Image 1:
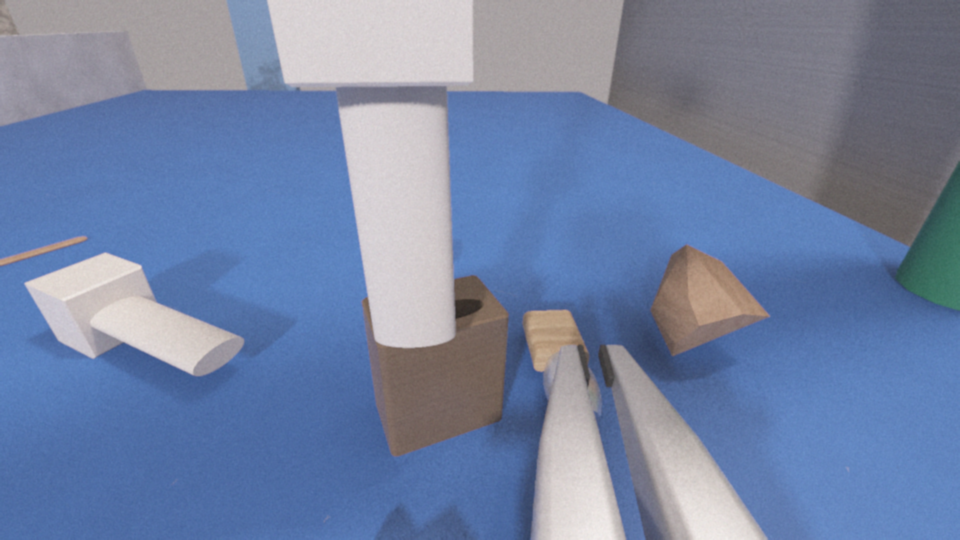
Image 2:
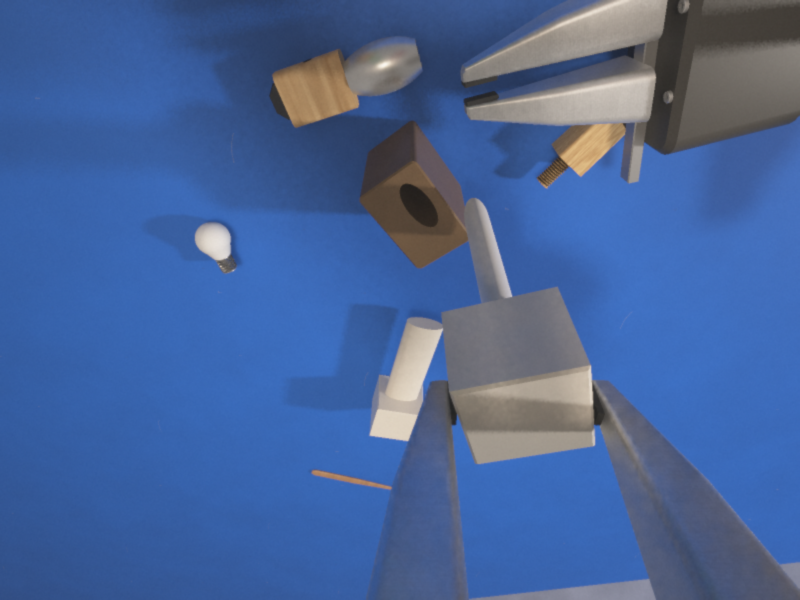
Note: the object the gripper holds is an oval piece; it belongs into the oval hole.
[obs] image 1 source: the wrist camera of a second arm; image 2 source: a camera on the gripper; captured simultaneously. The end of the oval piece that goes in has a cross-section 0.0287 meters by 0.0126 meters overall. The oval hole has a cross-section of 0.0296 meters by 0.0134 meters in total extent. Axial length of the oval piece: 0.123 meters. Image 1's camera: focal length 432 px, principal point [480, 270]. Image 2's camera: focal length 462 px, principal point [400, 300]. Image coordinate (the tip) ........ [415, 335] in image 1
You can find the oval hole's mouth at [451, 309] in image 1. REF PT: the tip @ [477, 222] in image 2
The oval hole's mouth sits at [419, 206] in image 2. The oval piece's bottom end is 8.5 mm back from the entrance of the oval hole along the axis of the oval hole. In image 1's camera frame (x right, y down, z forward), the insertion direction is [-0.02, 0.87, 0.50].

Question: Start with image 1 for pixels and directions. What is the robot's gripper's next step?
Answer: Twist the oval piece 20° counterclockwise, as seen from its back end. Move the oval piece 14 mm right and 27 mm away from the camera. Then guide it straight in.

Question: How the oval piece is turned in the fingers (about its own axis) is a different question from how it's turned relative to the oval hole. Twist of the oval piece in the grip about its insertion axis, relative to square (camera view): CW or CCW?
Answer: CCW
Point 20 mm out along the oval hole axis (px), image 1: [450, 269]
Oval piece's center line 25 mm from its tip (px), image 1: [409, 275]
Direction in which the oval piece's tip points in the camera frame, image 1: [0.00, 0.86, 0.51]
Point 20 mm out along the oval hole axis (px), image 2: [420, 225]
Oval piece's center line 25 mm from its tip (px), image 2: [483, 249]
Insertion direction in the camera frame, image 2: [0.01, -0.62, 0.78]
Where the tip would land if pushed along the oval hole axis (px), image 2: [475, 214]
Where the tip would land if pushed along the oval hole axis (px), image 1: [416, 353]

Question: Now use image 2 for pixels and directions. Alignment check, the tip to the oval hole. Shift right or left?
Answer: Left
